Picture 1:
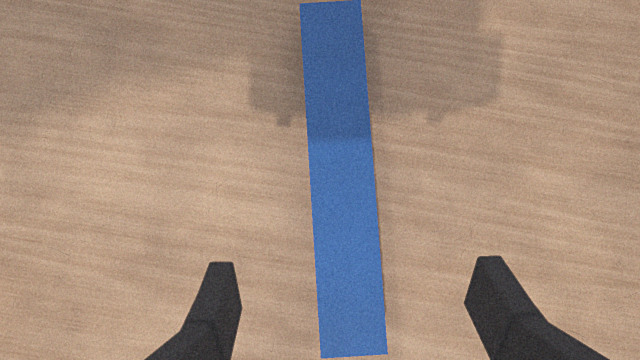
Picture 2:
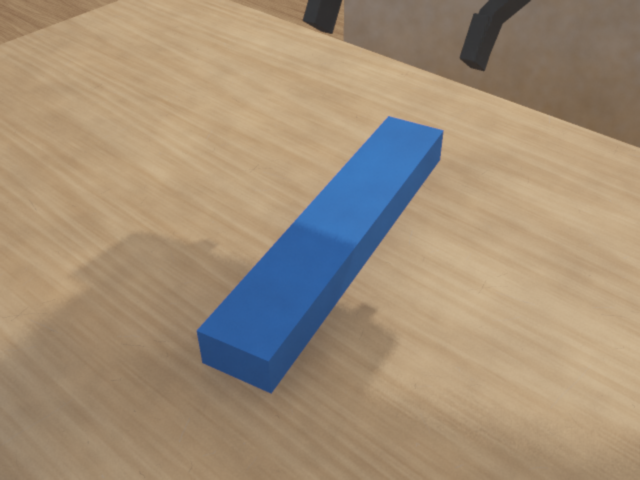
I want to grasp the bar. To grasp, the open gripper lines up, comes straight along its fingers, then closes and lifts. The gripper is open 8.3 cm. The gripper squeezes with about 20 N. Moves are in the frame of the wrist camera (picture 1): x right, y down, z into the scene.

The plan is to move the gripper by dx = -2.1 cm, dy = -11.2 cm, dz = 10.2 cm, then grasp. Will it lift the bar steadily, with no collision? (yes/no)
yes

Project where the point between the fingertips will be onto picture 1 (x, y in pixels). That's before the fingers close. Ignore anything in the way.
[306, 68]
